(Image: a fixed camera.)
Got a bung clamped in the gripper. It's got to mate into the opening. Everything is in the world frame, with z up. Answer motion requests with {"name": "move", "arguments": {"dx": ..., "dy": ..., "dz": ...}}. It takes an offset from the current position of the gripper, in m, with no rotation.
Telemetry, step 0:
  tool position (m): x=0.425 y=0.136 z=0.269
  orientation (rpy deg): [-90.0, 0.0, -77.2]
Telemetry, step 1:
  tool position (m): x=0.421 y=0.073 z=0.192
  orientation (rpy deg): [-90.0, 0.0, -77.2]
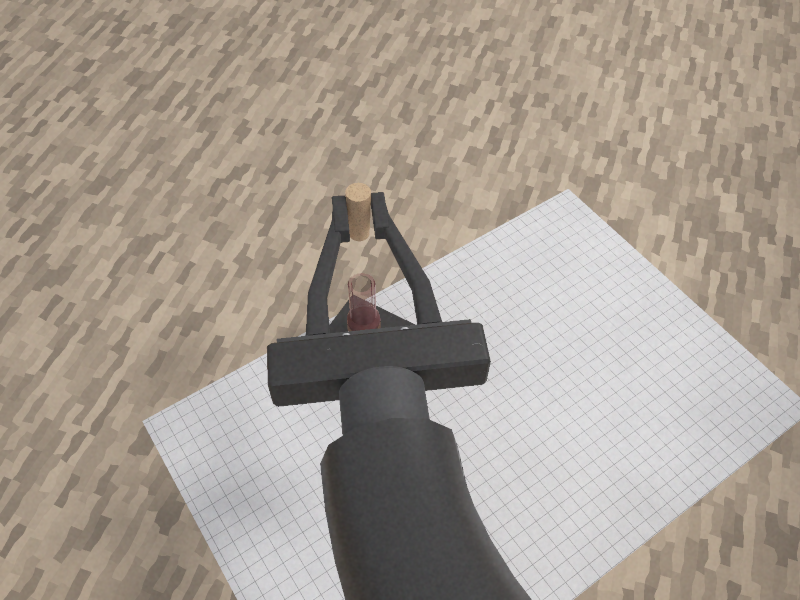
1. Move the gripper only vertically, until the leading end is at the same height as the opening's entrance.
{"name": "move", "arguments": {"dx": 0.000, "dy": 0.000, "dz": -0.078}}

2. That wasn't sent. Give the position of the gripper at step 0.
x=0.425 y=0.136 z=0.269

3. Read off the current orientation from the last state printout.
[-90.0, 0.0, -77.2]
